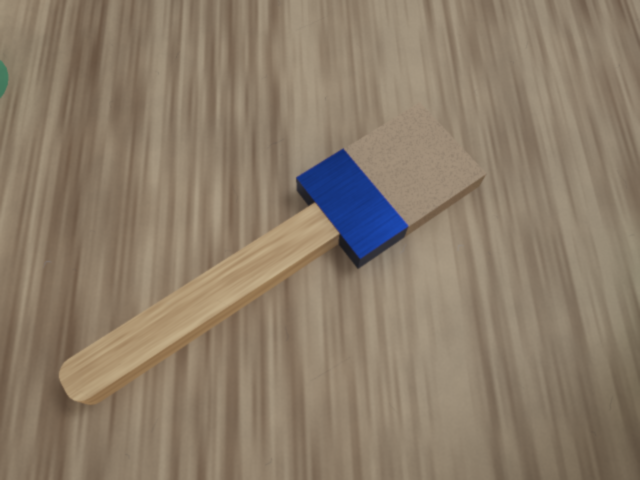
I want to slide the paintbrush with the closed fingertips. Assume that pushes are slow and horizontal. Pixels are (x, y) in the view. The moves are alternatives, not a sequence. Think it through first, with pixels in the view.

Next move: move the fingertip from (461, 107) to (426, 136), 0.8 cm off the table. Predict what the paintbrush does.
Center of mass: (317, 229)
The line of the push goes through the center of mass.
That leaves almost no lever to turn it.
Answer: It slides along with almost no turn.

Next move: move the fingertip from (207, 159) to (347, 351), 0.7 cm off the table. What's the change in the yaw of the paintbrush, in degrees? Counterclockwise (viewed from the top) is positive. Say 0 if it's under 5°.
Center of mass: (317, 229)
Looking along the push, its line passes 2.1 cm right of the center of mass.
Pushing on the right turns it counterclockwise.
Answer: 46

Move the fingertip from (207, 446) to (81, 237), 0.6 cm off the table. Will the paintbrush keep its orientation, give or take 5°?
Center of mass: (317, 229)
Looking along the push, its line passes 8.6 cm left of the center of mass.
Pushing on the left turns it clockwise.
Answer: No

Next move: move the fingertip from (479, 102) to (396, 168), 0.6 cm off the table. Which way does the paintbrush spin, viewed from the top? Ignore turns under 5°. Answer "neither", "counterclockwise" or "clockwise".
Center of mass: (317, 229)
The line of the push goes through the center of mass.
That leaves almost no lever to turn it.
Answer: neither

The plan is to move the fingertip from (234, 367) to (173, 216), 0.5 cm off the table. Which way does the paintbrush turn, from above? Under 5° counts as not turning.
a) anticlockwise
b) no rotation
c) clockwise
Center of mass: (317, 229)
Looking along the push, its line passes 5.5 cm left of the center of mass.
Pushing on the left turns it clockwise.
Answer: c

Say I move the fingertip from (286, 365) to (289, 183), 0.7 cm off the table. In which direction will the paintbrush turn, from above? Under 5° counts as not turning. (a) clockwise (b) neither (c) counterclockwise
Center of mass: (317, 229)
Looking along the push, its line passes 1.2 cm left of the center of mass.
Pushing on the left turns it clockwise.
Answer: a
